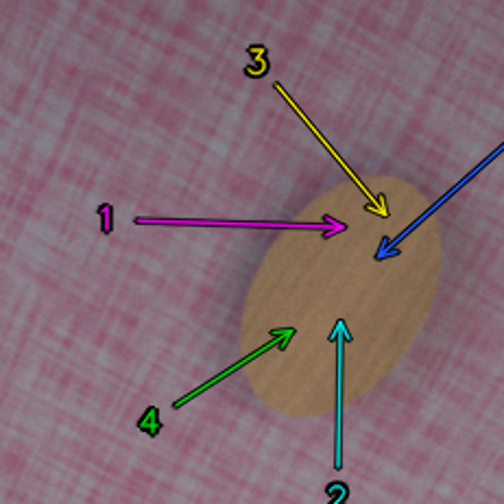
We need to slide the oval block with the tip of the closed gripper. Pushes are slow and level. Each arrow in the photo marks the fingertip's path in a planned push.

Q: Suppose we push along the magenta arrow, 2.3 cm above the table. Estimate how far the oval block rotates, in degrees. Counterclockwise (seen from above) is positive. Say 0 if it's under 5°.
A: -28
